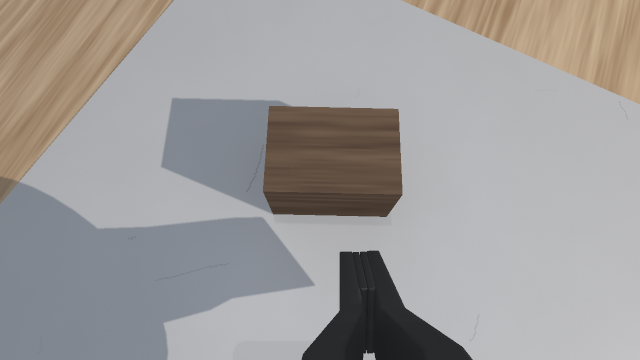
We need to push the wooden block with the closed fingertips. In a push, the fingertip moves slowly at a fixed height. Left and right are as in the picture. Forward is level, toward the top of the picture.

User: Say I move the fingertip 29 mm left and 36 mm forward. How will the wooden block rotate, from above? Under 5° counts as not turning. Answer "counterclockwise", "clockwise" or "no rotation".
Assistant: clockwise

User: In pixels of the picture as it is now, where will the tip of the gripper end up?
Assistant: [275, 177]

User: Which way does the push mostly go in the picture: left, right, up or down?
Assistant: up

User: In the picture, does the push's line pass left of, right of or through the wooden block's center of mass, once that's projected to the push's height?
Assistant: Left of it

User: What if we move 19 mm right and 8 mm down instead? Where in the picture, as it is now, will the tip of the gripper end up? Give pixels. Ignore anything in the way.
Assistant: [409, 282]
